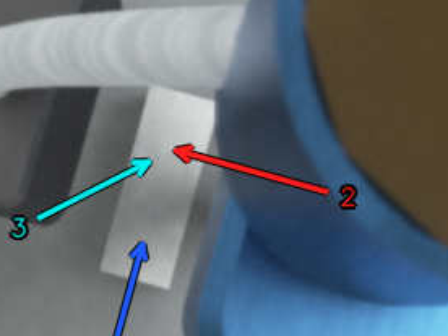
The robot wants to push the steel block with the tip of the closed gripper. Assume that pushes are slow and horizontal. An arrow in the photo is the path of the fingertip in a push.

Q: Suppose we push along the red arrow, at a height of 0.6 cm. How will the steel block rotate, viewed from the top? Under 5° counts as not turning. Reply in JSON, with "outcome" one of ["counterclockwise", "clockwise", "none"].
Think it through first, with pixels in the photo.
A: The push goes from [326, 191] to [176, 150].
In the photo, it goes mostly left.
The center of mass is at [157, 189].
The push's line passes above the center of mass.
Pushing left, above the center of mass, turns it counterclockwise.
Answer: {"outcome": "counterclockwise"}
